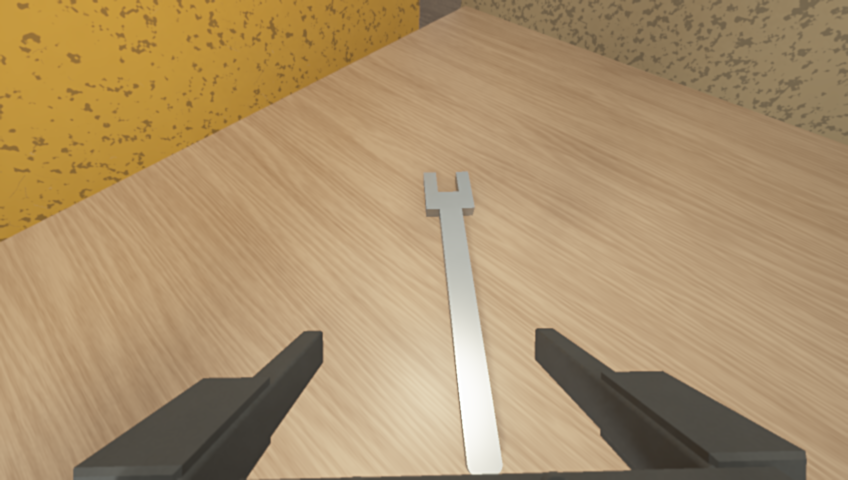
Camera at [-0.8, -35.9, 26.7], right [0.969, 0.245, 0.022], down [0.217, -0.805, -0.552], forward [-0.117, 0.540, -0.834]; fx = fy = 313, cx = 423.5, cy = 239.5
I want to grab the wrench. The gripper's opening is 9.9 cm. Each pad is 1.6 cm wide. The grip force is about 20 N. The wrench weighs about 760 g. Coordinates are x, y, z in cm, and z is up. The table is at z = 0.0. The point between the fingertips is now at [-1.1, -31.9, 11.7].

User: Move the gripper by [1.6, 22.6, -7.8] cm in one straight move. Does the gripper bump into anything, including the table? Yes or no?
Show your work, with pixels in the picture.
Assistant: Path of the gripper's tip: [430, 345] to [491, 158]
Height above the table: 11.7 cm to 3.9 cm
Nothing is in the way.
Answer: No
